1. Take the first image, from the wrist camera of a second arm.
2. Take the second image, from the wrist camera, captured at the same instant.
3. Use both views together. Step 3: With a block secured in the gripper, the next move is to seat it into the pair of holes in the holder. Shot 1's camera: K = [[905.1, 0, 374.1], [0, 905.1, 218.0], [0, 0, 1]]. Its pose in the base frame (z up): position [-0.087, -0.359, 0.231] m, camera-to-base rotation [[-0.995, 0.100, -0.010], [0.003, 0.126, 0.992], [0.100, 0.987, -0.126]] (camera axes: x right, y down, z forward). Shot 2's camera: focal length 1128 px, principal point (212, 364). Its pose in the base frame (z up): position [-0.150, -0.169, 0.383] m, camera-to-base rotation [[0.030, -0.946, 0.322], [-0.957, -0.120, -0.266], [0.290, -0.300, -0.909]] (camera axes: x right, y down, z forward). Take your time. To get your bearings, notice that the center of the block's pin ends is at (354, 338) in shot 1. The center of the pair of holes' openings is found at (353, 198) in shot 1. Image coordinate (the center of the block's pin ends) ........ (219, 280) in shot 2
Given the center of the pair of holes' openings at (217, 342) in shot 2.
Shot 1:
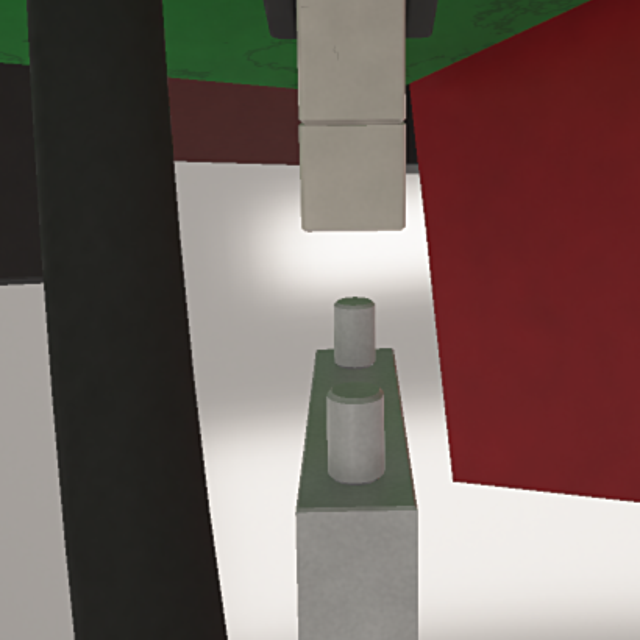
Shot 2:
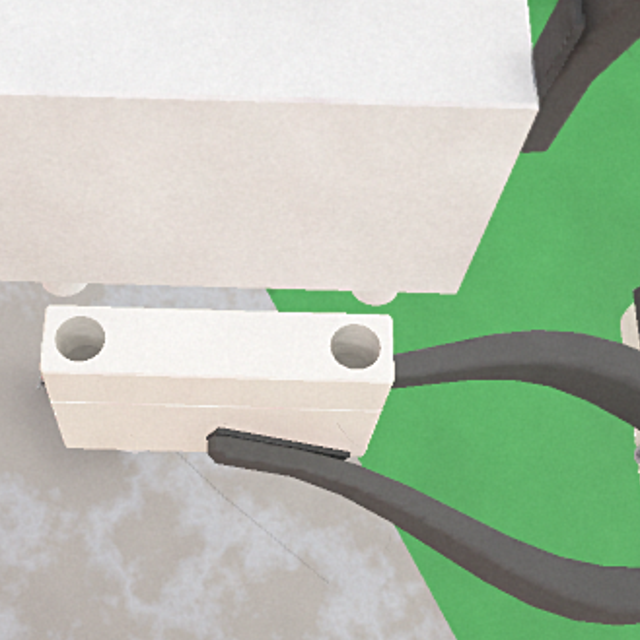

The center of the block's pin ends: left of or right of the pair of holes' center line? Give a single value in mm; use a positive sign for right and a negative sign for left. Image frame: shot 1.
0.0
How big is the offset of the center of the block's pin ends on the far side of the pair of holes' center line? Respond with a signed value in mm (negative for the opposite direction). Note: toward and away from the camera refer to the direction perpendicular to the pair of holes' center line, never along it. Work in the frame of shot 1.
0.0
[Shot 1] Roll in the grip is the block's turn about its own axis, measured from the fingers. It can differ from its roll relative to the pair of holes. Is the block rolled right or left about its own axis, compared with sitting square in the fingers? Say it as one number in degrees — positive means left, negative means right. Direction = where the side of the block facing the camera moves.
0.0
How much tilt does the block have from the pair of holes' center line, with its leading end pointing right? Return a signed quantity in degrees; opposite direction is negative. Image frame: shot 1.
0.0
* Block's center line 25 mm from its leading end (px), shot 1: (356, 486)
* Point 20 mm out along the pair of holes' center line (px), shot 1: (354, 323)
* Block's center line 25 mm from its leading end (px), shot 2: (222, 191)
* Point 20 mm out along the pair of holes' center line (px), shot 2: (219, 287)
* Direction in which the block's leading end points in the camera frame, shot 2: [-0.01, 0.40, 0.91]
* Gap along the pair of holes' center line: 22.4 mm
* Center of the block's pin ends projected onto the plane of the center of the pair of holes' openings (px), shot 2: (217, 342)
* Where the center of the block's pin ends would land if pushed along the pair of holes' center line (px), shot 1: (353, 198)
